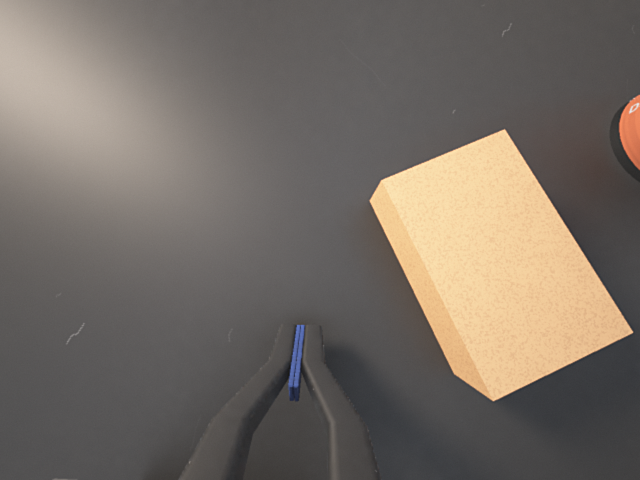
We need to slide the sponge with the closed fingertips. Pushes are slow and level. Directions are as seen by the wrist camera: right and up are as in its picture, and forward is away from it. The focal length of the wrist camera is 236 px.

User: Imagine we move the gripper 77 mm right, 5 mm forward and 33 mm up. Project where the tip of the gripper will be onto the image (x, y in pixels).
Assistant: (447, 264)

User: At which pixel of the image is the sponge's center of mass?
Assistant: (478, 255)

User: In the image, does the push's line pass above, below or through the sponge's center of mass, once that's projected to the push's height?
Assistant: Through it

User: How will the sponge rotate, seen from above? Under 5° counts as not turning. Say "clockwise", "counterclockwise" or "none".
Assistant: none

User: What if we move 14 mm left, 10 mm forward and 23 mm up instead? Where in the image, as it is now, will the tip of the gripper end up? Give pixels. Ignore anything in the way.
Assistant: (277, 283)
